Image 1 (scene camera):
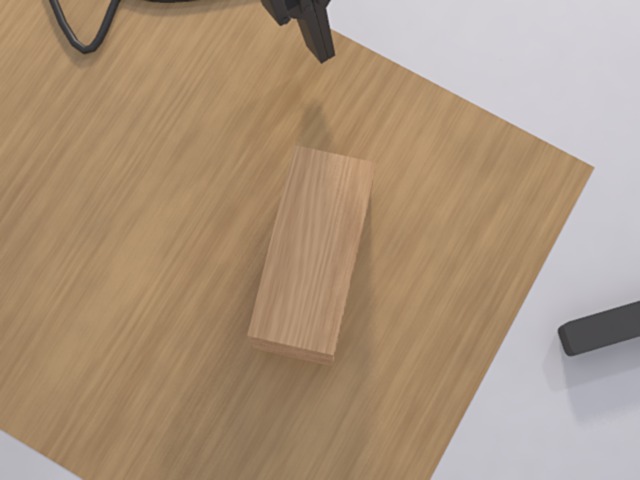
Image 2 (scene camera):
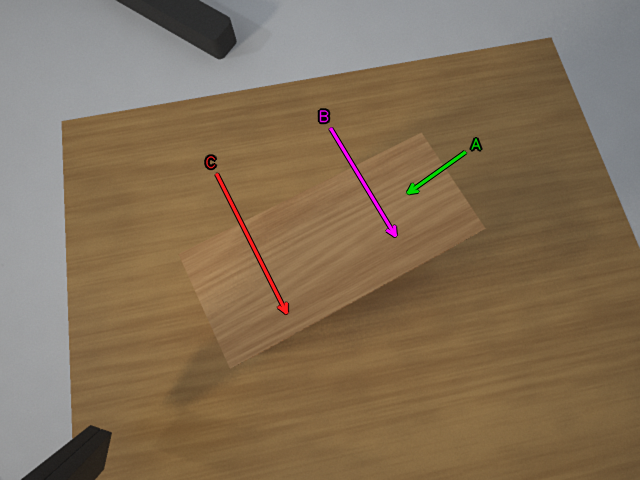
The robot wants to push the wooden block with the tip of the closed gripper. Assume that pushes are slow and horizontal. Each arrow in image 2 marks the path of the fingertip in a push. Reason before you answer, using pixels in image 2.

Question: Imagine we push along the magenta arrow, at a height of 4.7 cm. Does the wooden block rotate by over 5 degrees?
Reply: Center of mass: [330, 255]
Path: [331, 128] to [395, 235]
Looking along the push, its line passes 2.7 cm left of the center of mass.
Pushing on the left turns it clockwise.
Answer: Yes
